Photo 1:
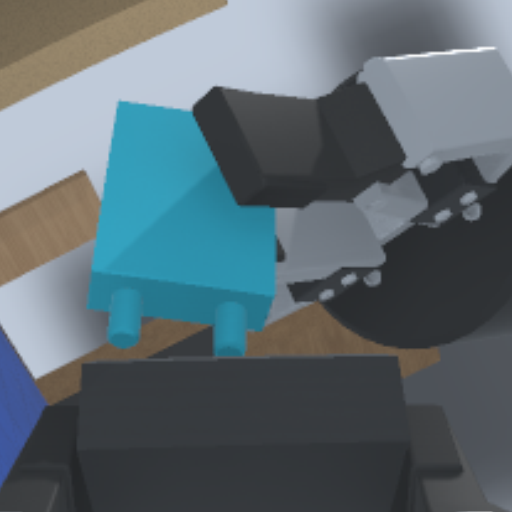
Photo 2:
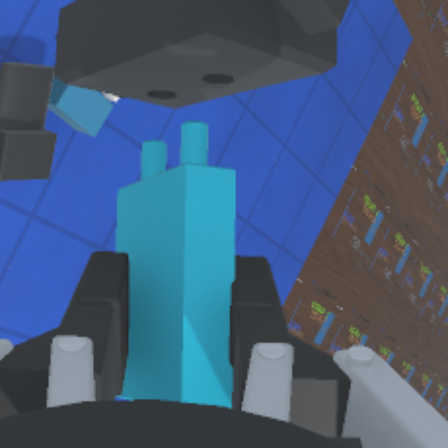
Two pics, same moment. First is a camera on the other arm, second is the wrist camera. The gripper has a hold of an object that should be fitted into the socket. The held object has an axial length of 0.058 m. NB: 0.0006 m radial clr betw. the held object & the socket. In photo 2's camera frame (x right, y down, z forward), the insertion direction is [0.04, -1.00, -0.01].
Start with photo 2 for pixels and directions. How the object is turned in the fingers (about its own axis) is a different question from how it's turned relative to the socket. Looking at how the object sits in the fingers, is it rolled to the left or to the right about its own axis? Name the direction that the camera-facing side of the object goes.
right

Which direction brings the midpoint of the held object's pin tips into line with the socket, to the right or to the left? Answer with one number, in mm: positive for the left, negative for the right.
-2.8

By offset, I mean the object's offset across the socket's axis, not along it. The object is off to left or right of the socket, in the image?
Left

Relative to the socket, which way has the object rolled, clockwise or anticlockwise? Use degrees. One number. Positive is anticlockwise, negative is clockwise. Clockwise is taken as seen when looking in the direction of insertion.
+11

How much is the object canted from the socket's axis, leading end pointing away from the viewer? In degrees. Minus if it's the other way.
+3

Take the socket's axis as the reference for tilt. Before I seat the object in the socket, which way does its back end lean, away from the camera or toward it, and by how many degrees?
Toward the camera, by 3 degrees.

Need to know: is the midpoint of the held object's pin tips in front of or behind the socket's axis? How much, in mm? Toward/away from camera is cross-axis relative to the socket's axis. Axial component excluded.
behind, 3.9 mm
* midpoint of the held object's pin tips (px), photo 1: [176, 347]
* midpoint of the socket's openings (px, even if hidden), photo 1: [204, 392]
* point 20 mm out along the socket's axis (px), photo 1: [203, 300]
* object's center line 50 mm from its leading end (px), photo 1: [190, 155]
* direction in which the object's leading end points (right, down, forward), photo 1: [0.00, 0.86, -0.50]
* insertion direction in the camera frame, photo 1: [0.05, 0.87, -0.49]
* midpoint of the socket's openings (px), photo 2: [188, 87]
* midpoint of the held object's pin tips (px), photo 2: [173, 133]
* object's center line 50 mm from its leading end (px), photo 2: [168, 365]
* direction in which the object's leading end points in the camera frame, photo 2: [0.02, -1.00, 0.03]
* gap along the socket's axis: 9.5 mm
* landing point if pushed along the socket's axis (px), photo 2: [175, 91]
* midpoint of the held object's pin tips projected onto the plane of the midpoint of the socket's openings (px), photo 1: [176, 392]

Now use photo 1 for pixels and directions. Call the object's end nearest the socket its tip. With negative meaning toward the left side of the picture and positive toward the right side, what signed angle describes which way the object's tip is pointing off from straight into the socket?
-3°

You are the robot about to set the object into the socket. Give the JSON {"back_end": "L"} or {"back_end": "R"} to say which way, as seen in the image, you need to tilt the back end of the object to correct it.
{"back_end": "L"}

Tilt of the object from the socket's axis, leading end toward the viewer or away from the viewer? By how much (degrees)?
0°
